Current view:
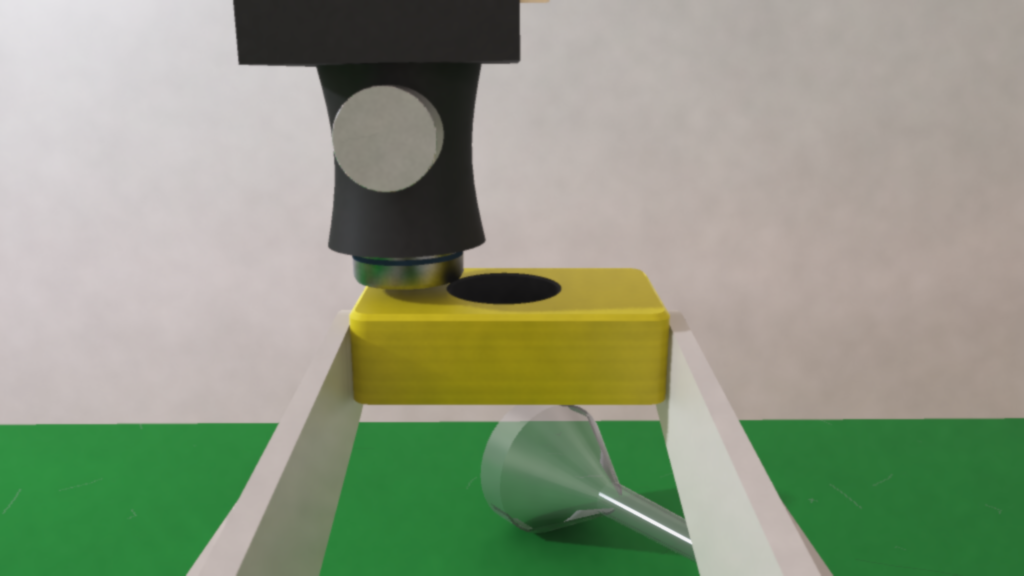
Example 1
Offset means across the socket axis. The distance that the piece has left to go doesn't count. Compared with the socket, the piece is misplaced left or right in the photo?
Left
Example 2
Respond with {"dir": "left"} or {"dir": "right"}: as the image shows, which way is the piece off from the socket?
{"dir": "left"}
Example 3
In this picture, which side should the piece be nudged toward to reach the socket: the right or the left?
It should be nudged toward the right.
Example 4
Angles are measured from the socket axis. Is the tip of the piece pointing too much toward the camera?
Yes
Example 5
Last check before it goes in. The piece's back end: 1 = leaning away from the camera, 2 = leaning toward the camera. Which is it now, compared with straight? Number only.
1
